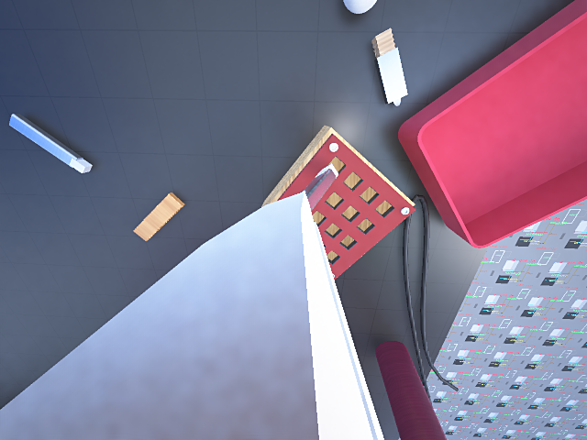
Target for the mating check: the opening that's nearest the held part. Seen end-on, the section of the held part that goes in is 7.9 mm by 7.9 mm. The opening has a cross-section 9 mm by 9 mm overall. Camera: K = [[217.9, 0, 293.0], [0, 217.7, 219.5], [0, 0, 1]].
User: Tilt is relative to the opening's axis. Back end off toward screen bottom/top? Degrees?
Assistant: Toward screen bottom, 11°

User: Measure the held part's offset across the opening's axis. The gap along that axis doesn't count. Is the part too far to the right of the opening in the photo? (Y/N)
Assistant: N

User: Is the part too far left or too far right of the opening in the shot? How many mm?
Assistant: Left, 3.5 mm

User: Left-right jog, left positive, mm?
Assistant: -3.5 mm

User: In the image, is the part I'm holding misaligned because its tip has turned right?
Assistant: Yes

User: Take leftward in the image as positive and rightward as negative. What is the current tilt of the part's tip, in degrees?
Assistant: -23°

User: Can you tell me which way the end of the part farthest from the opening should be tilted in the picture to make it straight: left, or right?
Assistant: Right

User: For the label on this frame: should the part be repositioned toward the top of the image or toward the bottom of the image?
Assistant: Top

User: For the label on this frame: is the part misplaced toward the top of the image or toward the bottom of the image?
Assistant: Bottom

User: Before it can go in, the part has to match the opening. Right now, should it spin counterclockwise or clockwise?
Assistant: counterclockwise

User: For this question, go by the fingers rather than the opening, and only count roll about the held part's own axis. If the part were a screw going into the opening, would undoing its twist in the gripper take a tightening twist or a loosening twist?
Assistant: It would take a tightening twist of 18 degrees.
